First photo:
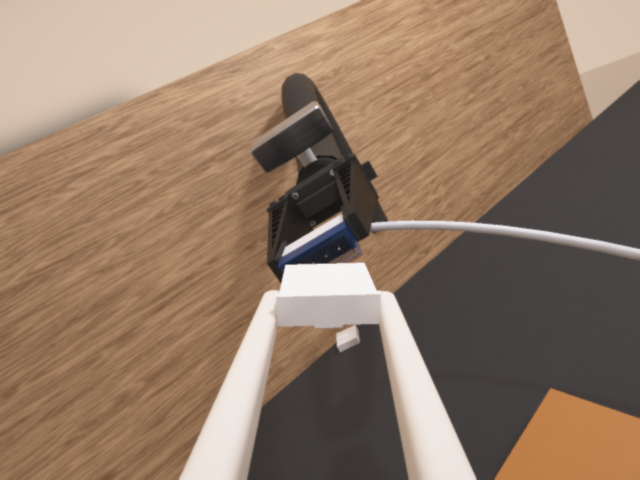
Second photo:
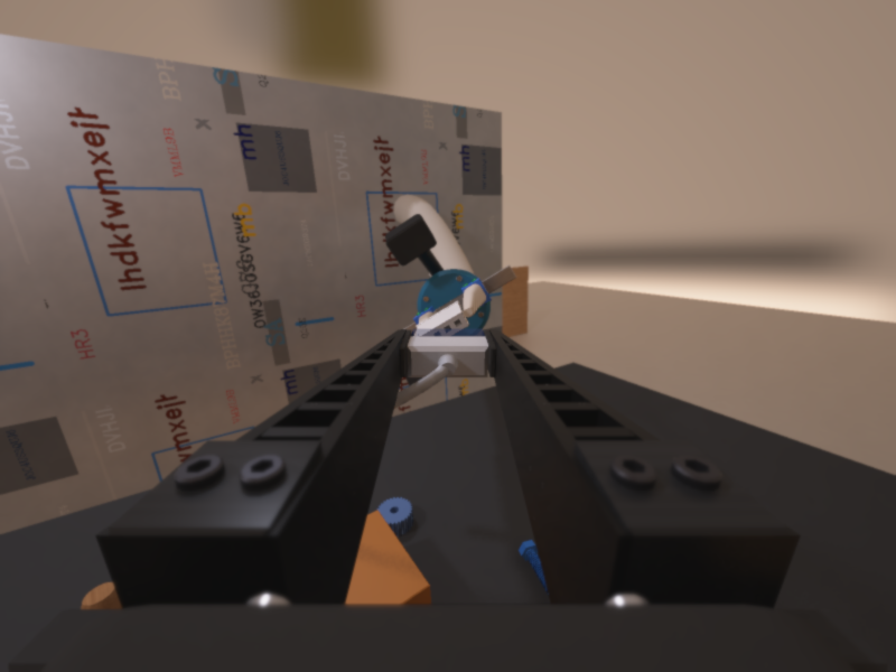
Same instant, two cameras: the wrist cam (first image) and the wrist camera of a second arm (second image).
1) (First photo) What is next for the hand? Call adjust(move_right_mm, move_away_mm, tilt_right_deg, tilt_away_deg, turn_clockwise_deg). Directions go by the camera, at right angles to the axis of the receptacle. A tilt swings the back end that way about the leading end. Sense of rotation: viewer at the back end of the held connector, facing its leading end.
adjust(-2.3, 1.4, -3, 2, -31)
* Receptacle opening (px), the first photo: (319, 261)
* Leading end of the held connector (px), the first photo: (325, 275)
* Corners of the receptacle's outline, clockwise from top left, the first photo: (285, 269), (343, 235), (355, 253), (296, 286)
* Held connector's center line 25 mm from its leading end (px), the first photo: (328, 308)
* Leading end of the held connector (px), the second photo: (442, 332)
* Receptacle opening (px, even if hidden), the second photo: (448, 342)
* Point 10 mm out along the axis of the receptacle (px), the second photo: (448, 335)
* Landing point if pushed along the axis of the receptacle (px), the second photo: (442, 342)
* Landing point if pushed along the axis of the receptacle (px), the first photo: (325, 258)
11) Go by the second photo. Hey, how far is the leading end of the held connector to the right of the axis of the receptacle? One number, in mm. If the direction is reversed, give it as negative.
-3
